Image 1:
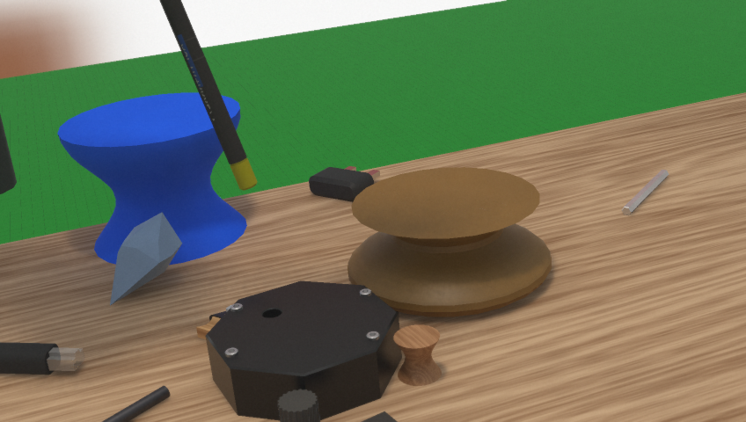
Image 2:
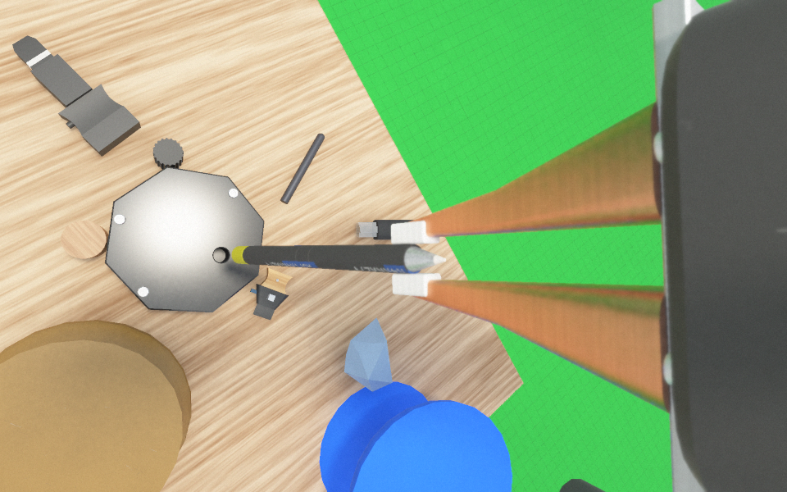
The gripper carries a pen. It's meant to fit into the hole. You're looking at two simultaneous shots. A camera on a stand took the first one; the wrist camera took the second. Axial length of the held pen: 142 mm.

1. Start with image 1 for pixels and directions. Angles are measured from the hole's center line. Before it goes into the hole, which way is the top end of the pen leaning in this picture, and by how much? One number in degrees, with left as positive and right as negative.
14°

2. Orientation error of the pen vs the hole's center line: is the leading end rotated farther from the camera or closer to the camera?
Closer

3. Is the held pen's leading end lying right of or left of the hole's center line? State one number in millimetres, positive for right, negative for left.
-2

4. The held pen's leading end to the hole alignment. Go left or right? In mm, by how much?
2 mm right
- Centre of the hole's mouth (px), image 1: (271, 312)
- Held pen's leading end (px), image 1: (249, 187)
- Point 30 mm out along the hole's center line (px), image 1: (264, 259)
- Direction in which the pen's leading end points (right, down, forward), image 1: [0.34, 0.89, 0.28]
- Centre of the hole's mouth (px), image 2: (221, 255)
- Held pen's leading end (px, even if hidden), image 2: (239, 254)
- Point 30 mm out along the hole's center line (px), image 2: (226, 254)
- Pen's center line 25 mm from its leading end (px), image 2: (261, 255)
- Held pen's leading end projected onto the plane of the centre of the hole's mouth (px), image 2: (225, 256)
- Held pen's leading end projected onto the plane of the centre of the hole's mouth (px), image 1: (267, 311)
